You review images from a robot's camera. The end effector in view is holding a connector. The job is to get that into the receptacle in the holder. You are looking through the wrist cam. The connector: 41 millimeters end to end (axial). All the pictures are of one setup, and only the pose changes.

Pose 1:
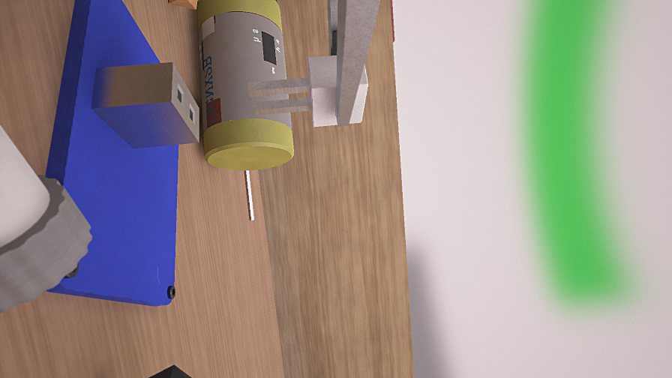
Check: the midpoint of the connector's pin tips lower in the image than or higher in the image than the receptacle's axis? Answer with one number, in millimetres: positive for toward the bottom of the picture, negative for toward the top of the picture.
0.0
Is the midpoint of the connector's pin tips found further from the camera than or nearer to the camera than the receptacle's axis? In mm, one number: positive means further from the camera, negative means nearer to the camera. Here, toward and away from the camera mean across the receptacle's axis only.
0.0
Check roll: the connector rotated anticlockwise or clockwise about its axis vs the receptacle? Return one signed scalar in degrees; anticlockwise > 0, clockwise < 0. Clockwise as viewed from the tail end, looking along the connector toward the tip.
0
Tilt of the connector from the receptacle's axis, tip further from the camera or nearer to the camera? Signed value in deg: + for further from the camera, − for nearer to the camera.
0
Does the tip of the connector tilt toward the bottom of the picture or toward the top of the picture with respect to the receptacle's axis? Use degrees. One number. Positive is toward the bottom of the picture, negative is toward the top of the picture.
0
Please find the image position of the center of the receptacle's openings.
(187, 105)
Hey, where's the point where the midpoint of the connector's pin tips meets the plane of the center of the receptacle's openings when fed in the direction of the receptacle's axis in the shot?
(187, 105)

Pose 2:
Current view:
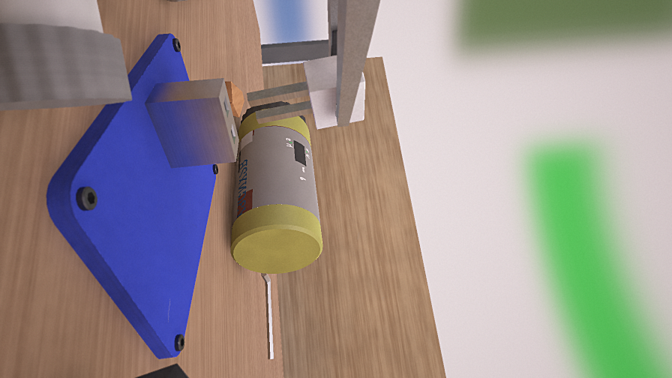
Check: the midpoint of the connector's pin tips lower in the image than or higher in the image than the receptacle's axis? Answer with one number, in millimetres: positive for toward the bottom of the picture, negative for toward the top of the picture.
-3.5
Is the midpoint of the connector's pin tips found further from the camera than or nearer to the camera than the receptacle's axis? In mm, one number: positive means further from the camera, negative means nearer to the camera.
-4.5
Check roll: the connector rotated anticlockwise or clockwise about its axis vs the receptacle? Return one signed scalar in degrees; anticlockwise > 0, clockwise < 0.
28
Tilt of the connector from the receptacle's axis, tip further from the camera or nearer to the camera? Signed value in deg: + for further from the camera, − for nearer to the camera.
2
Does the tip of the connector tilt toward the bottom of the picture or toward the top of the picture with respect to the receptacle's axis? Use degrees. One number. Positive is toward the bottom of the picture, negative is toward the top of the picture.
6
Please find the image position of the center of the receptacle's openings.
(230, 120)
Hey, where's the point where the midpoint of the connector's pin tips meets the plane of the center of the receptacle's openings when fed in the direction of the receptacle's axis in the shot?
(226, 111)

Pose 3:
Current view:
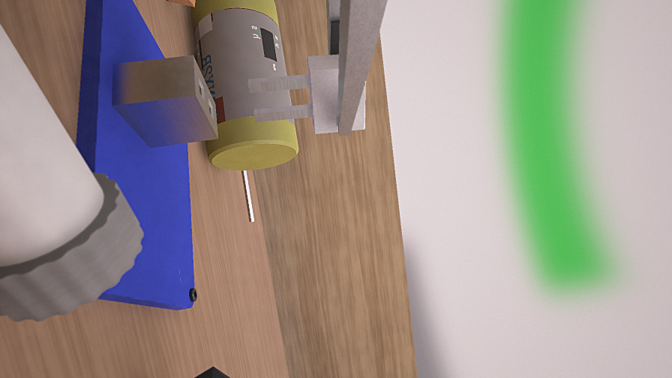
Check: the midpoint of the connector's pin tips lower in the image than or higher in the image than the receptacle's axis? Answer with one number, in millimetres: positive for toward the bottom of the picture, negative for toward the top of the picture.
2.4
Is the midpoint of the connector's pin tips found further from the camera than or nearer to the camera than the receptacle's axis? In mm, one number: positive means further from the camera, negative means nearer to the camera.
3.1
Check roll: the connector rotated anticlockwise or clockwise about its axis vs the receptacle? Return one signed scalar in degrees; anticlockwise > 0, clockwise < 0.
-28
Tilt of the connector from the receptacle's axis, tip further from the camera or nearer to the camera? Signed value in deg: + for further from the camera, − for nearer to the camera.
3
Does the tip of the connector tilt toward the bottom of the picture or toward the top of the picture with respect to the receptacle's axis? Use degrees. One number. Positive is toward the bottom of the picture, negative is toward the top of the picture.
-2
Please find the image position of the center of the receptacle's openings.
(206, 100)
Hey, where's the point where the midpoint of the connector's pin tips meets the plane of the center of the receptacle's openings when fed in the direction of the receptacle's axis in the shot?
(209, 106)

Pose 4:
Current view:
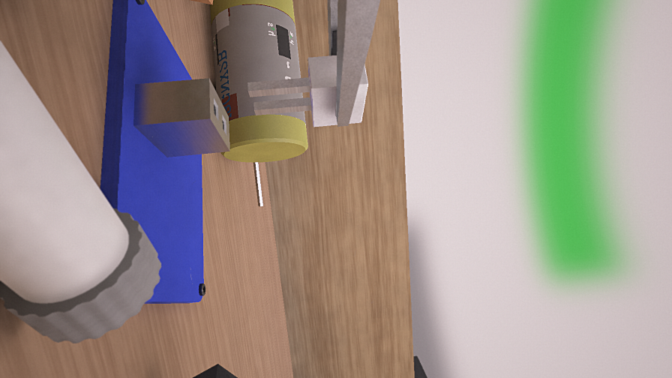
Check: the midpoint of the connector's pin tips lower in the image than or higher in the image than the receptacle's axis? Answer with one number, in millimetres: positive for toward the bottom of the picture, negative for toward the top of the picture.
-5.5
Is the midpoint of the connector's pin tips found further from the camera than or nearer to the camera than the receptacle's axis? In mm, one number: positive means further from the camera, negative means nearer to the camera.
-2.7
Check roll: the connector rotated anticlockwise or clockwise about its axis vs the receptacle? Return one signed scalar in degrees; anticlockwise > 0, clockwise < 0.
-4
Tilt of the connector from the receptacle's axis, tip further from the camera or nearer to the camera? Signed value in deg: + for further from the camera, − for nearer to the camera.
0
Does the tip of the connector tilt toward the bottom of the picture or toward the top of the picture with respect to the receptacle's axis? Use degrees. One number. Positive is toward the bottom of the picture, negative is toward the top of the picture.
0
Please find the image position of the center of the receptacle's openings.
(220, 117)
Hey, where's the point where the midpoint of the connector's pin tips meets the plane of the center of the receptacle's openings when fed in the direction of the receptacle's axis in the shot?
(216, 102)

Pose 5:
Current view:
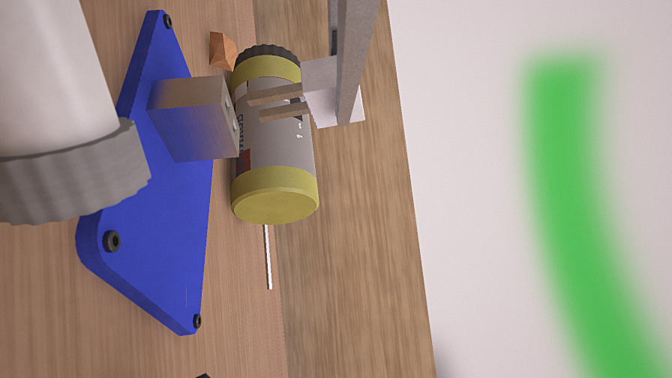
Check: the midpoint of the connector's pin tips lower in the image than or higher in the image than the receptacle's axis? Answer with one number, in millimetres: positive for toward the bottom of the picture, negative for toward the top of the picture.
-2.7
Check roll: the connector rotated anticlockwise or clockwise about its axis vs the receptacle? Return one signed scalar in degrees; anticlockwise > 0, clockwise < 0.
15
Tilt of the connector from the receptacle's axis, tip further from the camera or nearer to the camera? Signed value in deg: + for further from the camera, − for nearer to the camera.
9
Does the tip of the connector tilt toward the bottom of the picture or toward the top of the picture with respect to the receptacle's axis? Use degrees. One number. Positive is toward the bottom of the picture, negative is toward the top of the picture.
5
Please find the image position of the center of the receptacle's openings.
(231, 117)
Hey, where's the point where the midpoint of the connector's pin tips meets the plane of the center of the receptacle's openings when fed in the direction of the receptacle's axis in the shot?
(230, 110)

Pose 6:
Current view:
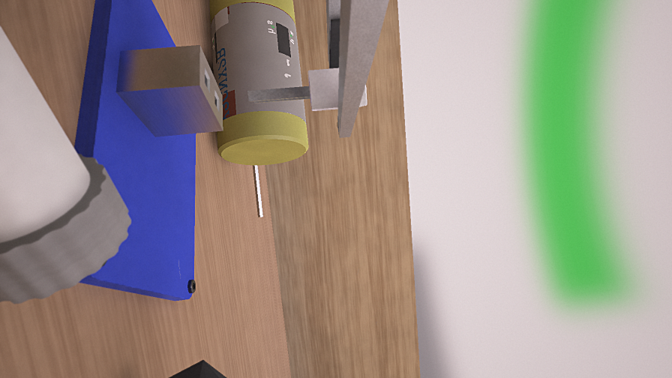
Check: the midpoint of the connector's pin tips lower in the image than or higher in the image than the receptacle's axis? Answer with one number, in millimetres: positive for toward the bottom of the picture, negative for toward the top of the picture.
3.3
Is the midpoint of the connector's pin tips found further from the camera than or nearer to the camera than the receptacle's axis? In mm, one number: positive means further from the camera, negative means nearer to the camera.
6.4
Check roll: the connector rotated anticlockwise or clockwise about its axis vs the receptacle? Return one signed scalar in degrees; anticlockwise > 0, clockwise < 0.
32
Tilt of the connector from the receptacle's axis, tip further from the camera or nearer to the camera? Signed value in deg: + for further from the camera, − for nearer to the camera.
2
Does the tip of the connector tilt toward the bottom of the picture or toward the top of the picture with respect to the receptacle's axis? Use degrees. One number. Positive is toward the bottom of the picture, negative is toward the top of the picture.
0
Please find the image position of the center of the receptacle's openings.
(212, 91)
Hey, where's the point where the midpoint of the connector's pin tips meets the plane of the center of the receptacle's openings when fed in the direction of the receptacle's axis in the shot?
(217, 100)

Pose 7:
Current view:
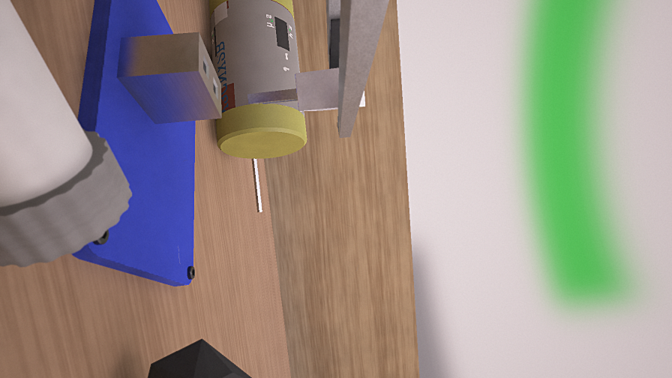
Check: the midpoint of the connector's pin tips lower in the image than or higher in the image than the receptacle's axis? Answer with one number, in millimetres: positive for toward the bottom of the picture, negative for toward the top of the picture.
9.0
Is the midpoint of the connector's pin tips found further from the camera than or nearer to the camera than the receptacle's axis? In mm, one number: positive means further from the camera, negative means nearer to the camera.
12.7
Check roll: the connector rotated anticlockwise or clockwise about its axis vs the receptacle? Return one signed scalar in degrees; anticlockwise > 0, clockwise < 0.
32
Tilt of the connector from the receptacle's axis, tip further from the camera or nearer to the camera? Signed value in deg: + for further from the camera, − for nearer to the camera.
20
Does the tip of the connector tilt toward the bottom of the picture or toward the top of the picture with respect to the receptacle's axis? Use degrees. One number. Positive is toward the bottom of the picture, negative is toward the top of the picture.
2
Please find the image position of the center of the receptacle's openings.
(211, 78)
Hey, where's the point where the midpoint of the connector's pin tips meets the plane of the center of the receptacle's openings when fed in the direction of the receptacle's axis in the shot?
(222, 102)

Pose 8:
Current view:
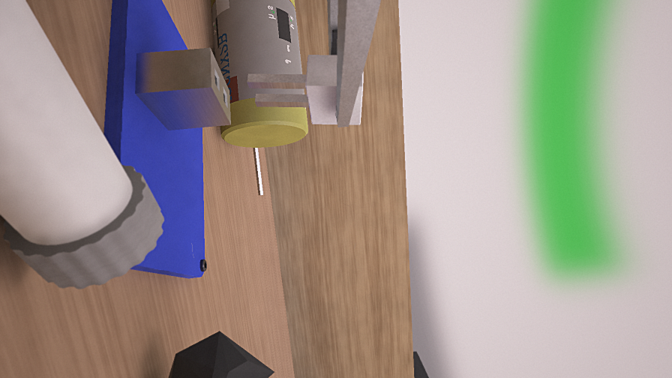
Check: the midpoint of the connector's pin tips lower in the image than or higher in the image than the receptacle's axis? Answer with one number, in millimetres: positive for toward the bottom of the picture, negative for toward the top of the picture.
1.6
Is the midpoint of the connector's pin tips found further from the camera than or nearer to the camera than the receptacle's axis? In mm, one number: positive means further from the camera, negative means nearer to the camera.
-1.5
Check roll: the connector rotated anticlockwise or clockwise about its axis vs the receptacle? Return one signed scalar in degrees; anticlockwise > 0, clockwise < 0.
-4
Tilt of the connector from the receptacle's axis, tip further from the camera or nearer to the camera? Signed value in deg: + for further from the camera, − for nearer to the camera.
8
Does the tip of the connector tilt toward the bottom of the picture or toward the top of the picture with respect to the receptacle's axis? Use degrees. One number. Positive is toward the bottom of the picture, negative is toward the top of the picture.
-5
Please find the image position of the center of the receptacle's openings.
(221, 89)
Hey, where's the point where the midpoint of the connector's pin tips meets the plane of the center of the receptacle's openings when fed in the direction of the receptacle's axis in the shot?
(221, 93)
